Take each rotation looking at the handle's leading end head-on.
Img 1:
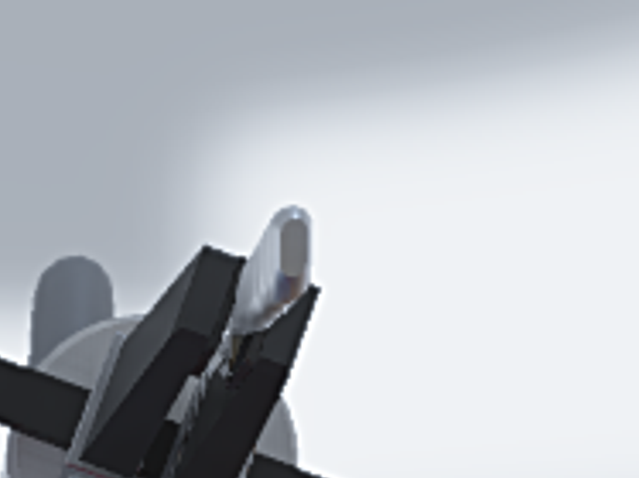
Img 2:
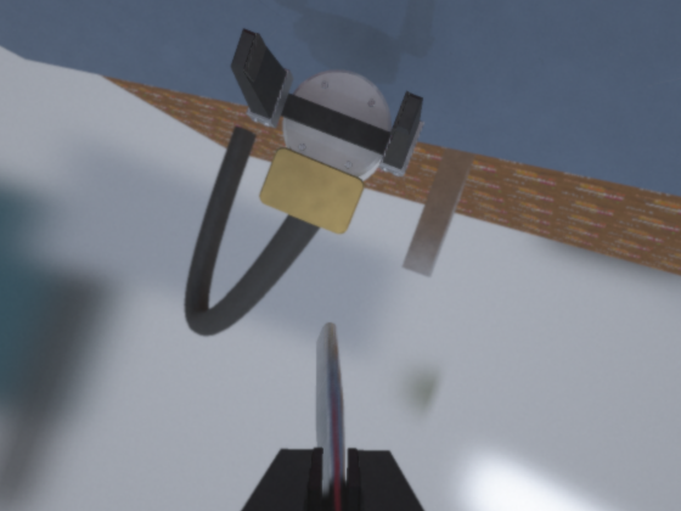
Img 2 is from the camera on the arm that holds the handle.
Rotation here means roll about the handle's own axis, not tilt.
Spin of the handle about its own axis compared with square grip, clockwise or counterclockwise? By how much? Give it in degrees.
Counterclockwise, 21°
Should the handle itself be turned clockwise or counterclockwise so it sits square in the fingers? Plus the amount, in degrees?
Clockwise, 21°
